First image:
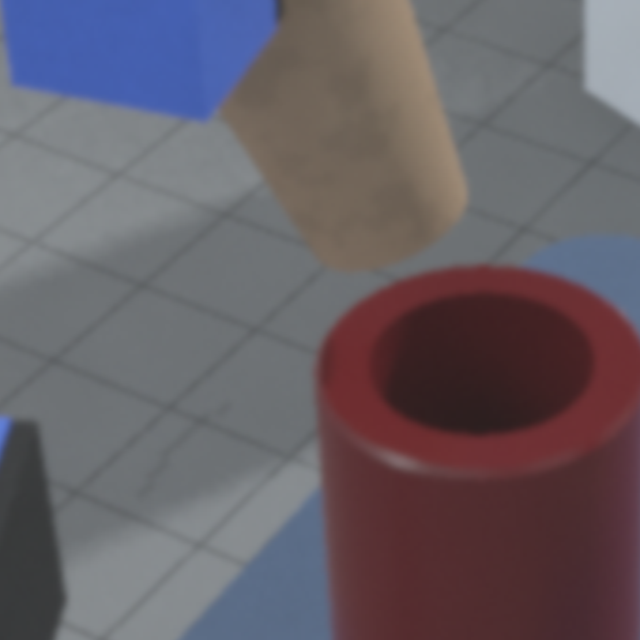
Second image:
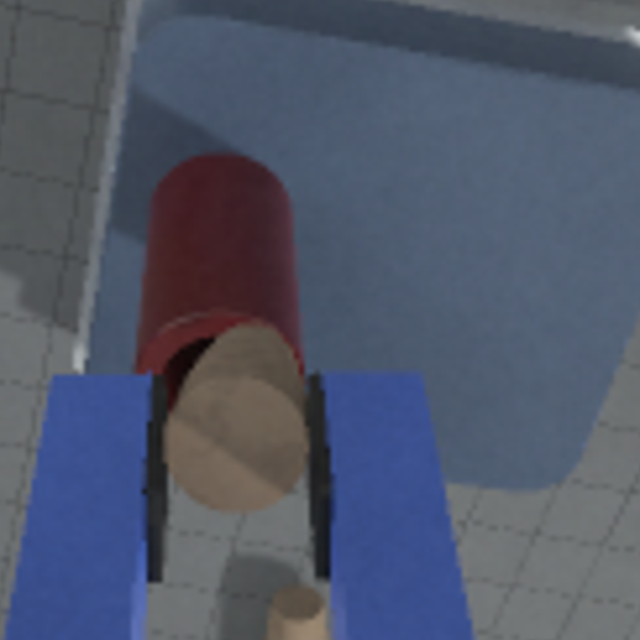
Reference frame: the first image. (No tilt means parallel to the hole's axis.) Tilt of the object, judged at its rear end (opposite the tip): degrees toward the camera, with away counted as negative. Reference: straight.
-3.4°
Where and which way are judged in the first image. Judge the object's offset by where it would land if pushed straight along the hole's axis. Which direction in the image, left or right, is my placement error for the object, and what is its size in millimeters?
Left, 5 mm
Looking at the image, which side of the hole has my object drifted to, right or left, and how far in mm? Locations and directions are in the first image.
Left, 5 mm
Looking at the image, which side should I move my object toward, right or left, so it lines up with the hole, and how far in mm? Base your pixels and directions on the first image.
Right, 5 mm
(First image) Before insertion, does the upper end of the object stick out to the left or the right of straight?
left
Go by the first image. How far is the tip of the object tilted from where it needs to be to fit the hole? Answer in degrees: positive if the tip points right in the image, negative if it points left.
+19.3°
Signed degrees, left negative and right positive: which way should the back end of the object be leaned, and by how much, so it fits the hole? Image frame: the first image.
+19.3°
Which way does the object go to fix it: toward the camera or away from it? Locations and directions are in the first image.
Toward the camera, 6 mm.
